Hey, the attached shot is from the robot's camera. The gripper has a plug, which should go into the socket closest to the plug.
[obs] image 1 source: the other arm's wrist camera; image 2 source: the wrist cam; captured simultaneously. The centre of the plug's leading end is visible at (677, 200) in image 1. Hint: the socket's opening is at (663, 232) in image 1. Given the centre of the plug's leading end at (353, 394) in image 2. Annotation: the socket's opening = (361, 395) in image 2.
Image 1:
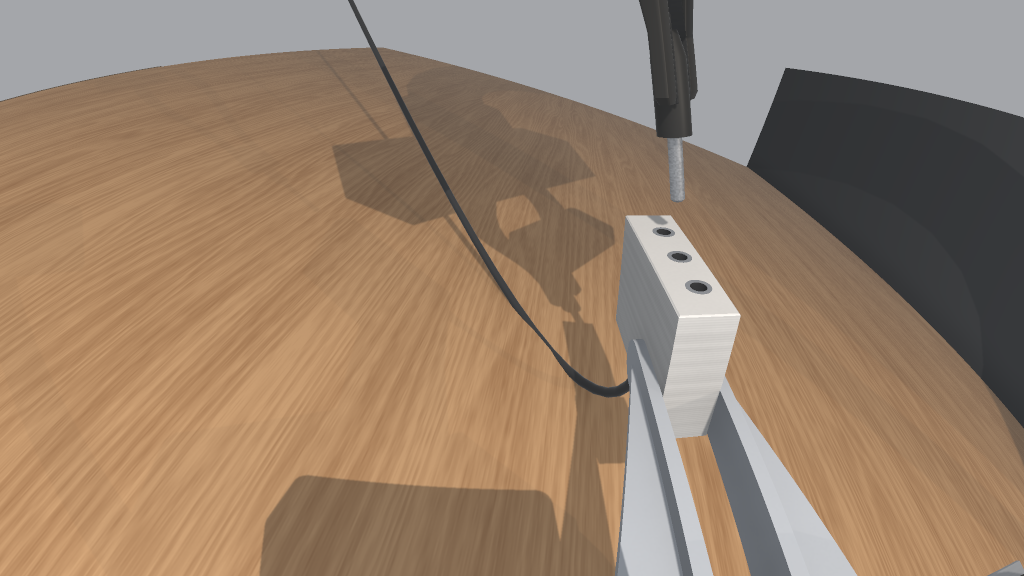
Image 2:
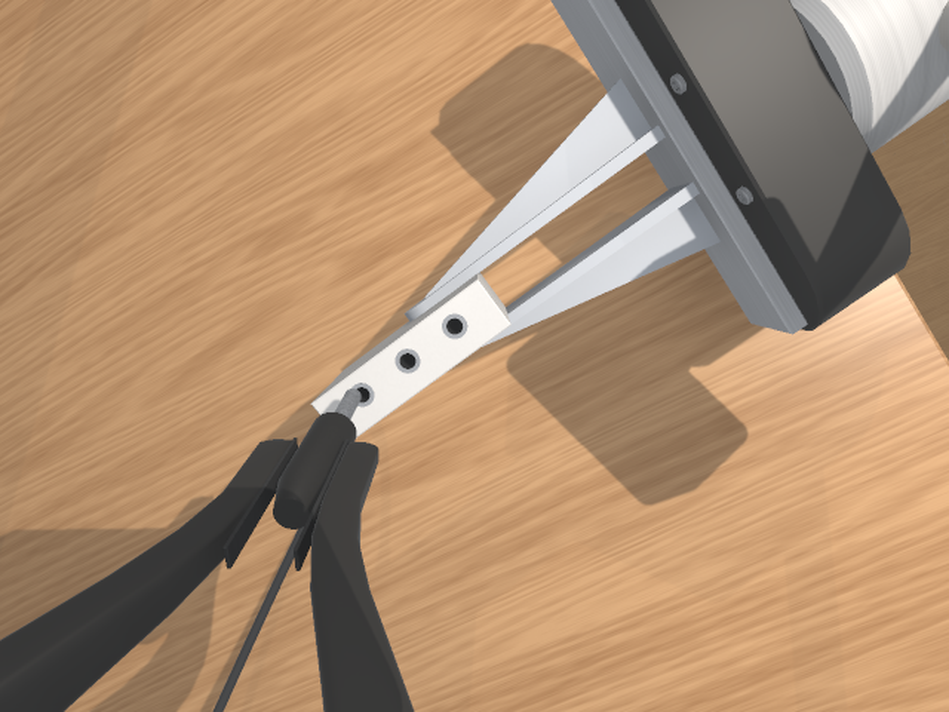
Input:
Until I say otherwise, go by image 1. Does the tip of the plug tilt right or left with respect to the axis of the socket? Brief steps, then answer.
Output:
Tip at (677, 200)
20 mm back along its center line: (673, 127)
If it were straight, that would be at (685, 129)
The difference has a component of 11.4 px left
At about 3.82 px/mm, that's 11.4 / 3.82 = 3.0 mm
Its rear end leans asin(3.0 / 20) = 9° that way, so its tip points right
So: Right
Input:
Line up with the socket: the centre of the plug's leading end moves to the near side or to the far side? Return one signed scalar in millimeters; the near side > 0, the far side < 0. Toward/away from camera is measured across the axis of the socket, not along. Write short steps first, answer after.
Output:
Image 1: tip at (677, 200), socket at (663, 232)
Image 2: tip at (353, 394), socket at (361, 395)
Let g be the gap along the axis, d the offset away from image 1's camera, and s the offset to the right in image 1
s ≈ 2.9 mm
In image 1 it looks 8.9 mm out along the axis: 0.92 g + 0.39 d = 8.9
In image 2 it looks 1.1 mm out along the axis: 0.35 g + 0.75 d - 0.56 s = 1.1
Solving: g = 10.1 mm, d = -1.1 mm
So: -1.1
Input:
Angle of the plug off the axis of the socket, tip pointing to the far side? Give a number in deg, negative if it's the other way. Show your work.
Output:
Tip at (677, 200)
20 mm back along its center line: (673, 127)
If it were straight, that would be at (685, 129)
The difference has a component of 1.0 px to the far side
At about 0.77 px/mm, that's 1.0 / 0.77 = 1.3 mm
Its rear end leans asin(1.3 / 20) = 4° that way, so its tip points to the near side
So: -4
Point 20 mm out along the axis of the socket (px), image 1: (671, 164)
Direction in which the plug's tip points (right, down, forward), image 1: [0.14, 0.91, 0.40]
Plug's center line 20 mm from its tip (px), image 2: (331, 436)
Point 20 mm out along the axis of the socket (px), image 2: (343, 420)
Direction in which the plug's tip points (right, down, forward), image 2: [0.01, -0.37, 0.93]
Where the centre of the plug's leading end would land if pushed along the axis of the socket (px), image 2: (362, 383)
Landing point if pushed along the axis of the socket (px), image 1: (673, 235)
